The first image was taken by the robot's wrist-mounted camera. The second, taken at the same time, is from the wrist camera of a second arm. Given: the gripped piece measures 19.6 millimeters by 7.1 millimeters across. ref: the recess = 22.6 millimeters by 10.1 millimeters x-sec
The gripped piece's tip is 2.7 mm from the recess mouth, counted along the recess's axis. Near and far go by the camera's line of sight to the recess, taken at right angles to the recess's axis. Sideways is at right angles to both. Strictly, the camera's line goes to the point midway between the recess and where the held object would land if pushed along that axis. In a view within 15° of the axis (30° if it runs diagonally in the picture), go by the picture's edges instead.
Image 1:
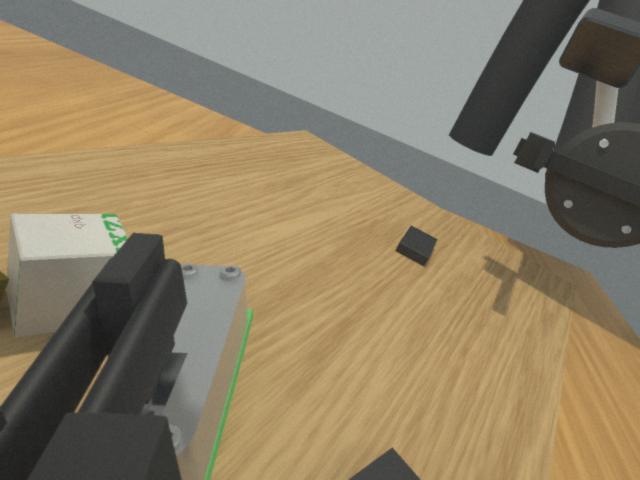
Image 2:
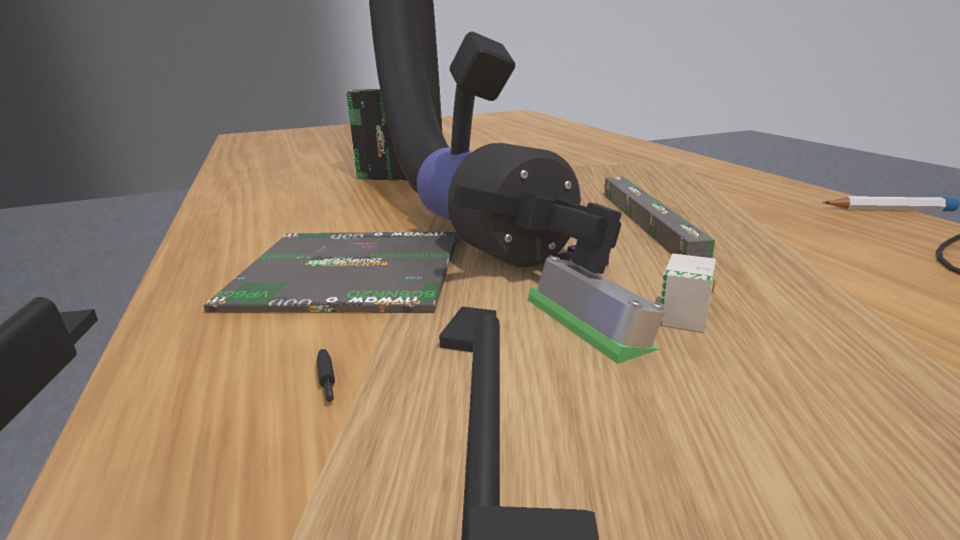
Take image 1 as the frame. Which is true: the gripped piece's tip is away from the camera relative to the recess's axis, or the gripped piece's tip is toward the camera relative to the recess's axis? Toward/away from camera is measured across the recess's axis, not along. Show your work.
Image 1: tip at [148, 373], recess at [154, 384]
Image 2: tip at [586, 267], recess at [582, 271]
Let g be the gap along the axis, d the offset away from image 1's camera, and s the offset to the right in image 1
s ≈ -0.7 mm
In image 1 it looks 2.8 mm out along the axis: 0.73 g + 0.69 d = 2.8
In image 2 it looks 2.7 mm out along the axis: 0.98 g - 0.06 d - 0.17 s = 2.7
Solving: g = 2.7 mm, d = 1.2 mm
=> away
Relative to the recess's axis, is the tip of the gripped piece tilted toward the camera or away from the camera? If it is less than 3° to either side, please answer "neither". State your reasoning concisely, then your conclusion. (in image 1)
Tip at [148, 373]
30 mm back along its center line: [132, 270]
If it were straight, that would be at [127, 269]
The difference has a component of 1.2 px toward the camera
At about 2.35 px/mm, that's 1.2 / 2.35 = 0.5 mm
Its rear end leans asin(0.5 / 30) = 1° that way, so its tip points away from the camera
=> neither
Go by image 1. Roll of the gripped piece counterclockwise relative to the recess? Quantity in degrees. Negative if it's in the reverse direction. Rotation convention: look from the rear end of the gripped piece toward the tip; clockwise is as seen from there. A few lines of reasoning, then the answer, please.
Across its tip, its midline runs from [136, 372] to [160, 374]
Matched to the recess, that would run from [136, 372] to [160, 374]
So it's rolled about 0°
=> 0
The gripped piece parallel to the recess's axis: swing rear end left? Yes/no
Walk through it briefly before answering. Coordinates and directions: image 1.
Tip at [148, 373]
30 mm back along its center line: [132, 270]
If it were straight, that would be at [127, 269]
The difference has a component of 4.6 px right
At about 5.06 px/mm, that's 4.6 / 5.06 = 0.9 mm
Its rear end leans asin(0.9 / 30) = 2° that way, so its tip points left
=> yes
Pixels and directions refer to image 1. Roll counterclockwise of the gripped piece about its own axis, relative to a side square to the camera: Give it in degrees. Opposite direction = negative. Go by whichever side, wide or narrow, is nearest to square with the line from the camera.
-26
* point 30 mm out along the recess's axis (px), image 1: [134, 282]
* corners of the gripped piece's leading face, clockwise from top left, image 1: [150, 347], [171, 348], [146, 403], [121, 401]
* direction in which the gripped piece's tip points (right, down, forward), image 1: [-0.06, 0.88, 0.47]
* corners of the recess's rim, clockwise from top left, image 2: [563, 264], [577, 266], [602, 280], [588, 278]
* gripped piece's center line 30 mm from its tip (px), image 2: [602, 214]
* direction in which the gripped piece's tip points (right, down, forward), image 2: [-0.23, 0.94, 0.25]
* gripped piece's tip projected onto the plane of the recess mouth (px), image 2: [585, 272]
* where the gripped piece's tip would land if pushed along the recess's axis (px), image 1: [150, 381]
